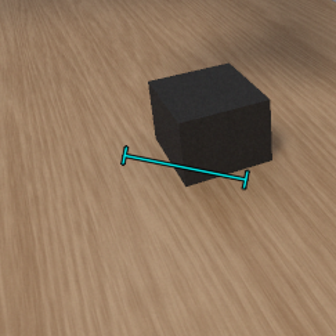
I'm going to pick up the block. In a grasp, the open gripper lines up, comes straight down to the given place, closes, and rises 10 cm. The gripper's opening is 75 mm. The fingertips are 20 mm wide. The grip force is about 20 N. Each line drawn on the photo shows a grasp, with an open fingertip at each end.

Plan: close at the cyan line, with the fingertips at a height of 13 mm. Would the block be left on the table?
Yes.
